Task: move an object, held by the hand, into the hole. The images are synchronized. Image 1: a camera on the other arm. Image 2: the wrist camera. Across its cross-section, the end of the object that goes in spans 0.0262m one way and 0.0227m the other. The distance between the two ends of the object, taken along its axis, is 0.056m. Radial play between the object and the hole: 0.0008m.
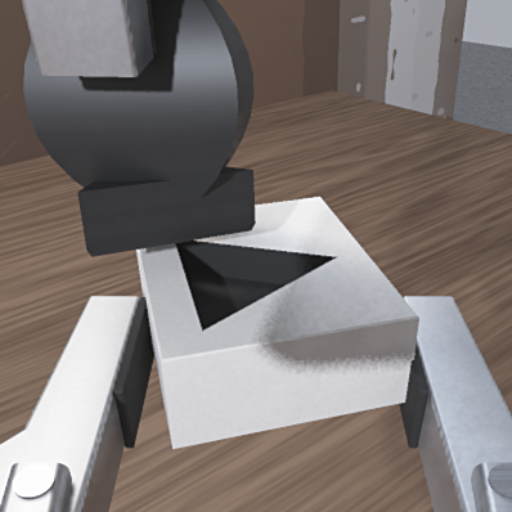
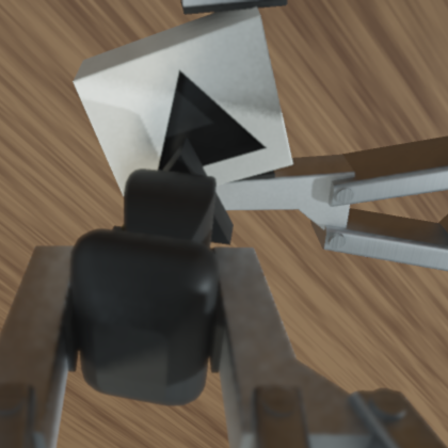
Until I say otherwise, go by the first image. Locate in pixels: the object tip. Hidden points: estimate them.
(162, 231)
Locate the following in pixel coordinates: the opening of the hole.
(238, 271)
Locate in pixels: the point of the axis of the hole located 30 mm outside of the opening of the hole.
(228, 76)
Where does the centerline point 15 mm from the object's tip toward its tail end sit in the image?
(152, 135)
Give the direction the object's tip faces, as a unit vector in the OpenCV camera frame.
[0.03, 0.91, 0.41]
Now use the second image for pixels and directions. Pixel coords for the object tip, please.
(184, 190)
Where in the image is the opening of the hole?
(200, 135)
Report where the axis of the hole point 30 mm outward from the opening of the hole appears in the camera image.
(204, 199)
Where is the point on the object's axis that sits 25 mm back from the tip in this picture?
(165, 252)
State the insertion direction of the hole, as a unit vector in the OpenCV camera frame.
[0.06, -0.60, 0.79]
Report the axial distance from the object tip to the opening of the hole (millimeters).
5
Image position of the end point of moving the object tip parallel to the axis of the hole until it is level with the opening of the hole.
(184, 180)
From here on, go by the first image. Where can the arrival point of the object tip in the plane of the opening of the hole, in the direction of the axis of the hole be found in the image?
(165, 259)
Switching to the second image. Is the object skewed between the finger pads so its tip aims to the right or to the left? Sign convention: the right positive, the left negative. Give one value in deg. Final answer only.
+12.3
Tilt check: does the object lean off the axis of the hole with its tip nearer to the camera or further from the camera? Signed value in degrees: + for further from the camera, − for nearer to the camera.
-1.0
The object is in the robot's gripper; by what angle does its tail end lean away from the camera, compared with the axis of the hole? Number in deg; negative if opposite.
+1.0
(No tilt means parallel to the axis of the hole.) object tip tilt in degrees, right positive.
9.5
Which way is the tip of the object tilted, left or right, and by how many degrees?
Right, 9.5 degrees
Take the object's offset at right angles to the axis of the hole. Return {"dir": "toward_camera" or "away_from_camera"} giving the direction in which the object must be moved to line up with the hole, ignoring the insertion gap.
{"dir": "toward_camera"}
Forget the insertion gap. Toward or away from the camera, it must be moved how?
Toward the camera
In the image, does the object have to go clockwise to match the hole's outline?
No.
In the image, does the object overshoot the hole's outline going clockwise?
Yes.
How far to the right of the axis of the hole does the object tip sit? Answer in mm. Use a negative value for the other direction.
-4
